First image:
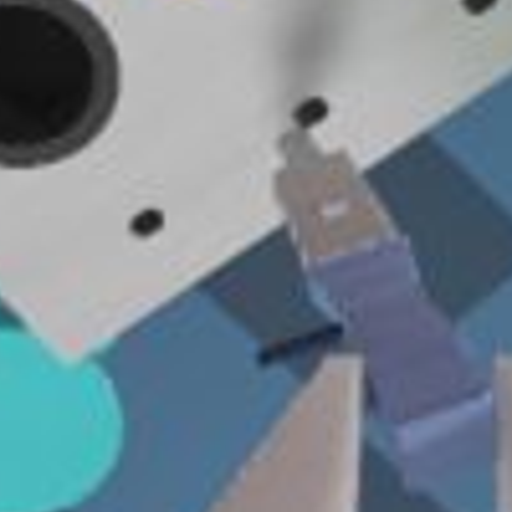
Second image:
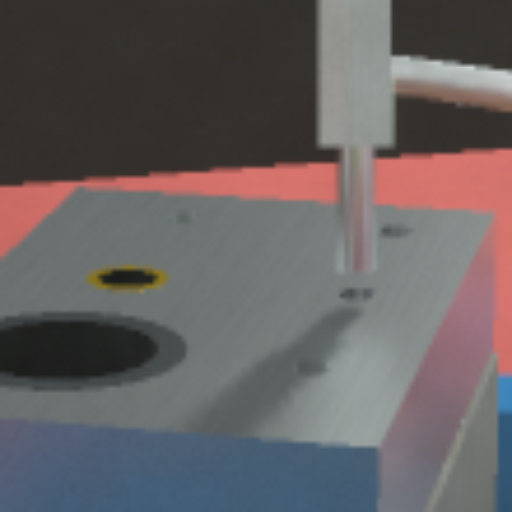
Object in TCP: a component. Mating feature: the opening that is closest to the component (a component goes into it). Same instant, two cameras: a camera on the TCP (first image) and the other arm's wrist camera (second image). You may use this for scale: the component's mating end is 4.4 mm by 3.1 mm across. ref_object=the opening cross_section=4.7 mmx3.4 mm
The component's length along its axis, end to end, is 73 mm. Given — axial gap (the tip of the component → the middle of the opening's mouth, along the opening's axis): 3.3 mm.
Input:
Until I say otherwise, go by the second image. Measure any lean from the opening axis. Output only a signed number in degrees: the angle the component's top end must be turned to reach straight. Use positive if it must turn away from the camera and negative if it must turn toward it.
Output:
-13
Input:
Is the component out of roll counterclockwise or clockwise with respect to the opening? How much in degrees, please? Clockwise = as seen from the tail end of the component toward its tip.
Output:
Can't tell exactly from this view: probably between 32° clockwise and 2° counterclockwise. A closer look or another angle would help.
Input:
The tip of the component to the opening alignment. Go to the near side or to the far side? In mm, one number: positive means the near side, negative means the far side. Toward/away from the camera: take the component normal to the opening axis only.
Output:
-2.8
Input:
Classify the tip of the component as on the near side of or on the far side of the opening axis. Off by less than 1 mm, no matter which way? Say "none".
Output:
Near side
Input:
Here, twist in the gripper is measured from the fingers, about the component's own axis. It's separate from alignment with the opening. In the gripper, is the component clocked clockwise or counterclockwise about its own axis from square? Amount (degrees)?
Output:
Unclear from this view: probably between 4° clockwise and 30° counterclockwise. I'd look again from closer, or from another side.
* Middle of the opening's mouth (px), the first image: (311, 112)
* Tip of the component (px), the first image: (294, 141)
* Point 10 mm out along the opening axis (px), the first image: (313, 153)
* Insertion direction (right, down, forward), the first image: [-0.08, -0.31, 0.95]
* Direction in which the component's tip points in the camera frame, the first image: [-0.23, -0.14, 0.96]
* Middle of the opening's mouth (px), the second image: (356, 294)
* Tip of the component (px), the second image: (355, 271)
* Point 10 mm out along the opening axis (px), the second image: (357, 200)
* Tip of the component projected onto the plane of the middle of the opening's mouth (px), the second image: (355, 302)
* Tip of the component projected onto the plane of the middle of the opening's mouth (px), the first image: (293, 127)
